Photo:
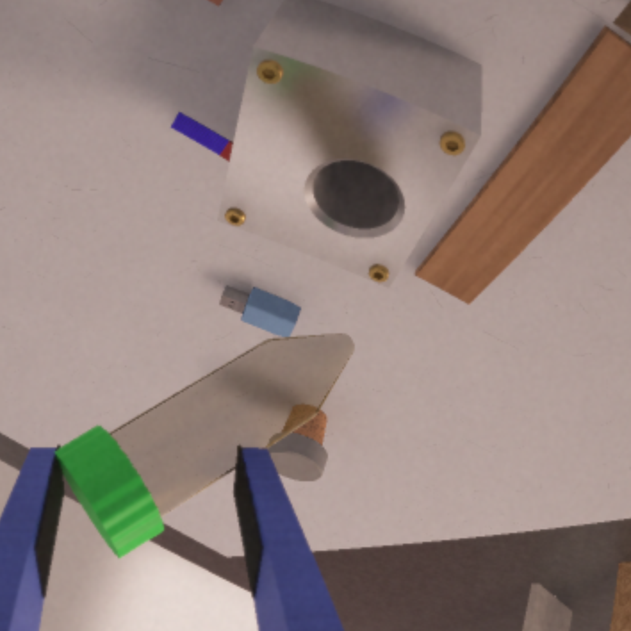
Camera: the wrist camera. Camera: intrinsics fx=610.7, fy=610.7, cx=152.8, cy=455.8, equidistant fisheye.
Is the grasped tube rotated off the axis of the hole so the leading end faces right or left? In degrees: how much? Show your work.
Leading end at [347, 342]
50 mm back along its center line: [206, 430]
If it were straight, that would be at [299, 498]
The difference has a component of 110.6 px left
At about 3.93 px/mm, that's 110.6 / 3.93 = 28.1 mm
Its rear end leans asin(28.1 / 50) = 34° that way, so its leading end points right
Answer: 34 degrees right
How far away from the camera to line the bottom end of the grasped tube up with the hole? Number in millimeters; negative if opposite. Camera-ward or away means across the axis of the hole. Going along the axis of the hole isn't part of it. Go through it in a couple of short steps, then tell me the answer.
Leading end at [347, 342], hole at [354, 200]
Gap along the axis ≈ 30.8 mm
Pushed straight in, it lands at [367, 268]
Its miss has a component of 61.3 px away from the camera
Scale that way ≈ 2.36 px/mm
Offset = 61.3 / 2.36 = 26.0 mm
Answer: -26.0
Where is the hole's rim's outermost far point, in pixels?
[346, 230]
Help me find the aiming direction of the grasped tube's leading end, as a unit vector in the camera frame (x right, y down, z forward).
[0.83, -0.52, 0.20]
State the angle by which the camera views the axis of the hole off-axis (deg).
41
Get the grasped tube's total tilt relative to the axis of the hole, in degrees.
34
